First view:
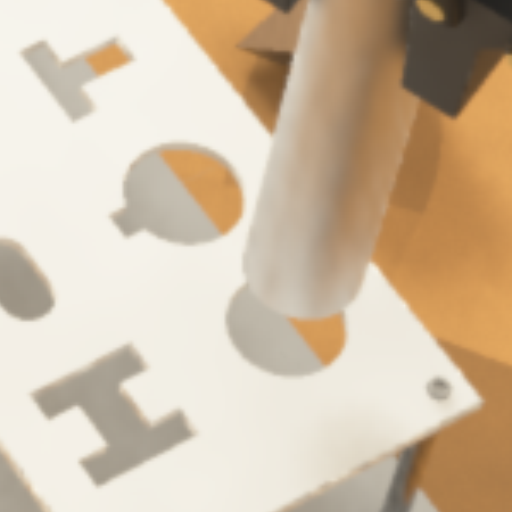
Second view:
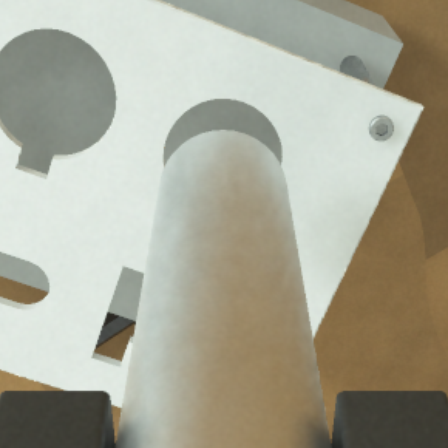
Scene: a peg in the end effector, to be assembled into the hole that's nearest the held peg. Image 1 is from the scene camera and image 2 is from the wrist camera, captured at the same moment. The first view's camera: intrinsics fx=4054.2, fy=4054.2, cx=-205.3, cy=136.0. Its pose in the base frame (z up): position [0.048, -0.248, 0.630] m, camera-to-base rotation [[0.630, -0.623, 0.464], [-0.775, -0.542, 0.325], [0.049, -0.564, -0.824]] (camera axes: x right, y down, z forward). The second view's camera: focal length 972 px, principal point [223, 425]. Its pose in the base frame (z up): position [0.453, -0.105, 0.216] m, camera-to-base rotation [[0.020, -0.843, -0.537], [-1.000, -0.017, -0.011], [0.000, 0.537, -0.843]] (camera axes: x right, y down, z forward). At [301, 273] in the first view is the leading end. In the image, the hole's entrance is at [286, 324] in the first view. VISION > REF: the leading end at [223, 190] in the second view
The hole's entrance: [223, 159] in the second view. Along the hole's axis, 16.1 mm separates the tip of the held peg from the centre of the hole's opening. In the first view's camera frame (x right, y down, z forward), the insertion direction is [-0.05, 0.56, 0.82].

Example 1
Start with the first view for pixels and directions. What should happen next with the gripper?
It's lined up and straight, so guide it straight in.
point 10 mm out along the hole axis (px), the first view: [295, 293]
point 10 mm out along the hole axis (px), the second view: [223, 178]
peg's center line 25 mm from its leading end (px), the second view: [223, 250]
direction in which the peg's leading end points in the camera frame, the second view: [0.00, -0.54, 0.84]
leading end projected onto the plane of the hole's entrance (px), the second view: [223, 159]
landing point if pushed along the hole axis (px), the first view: [286, 324]
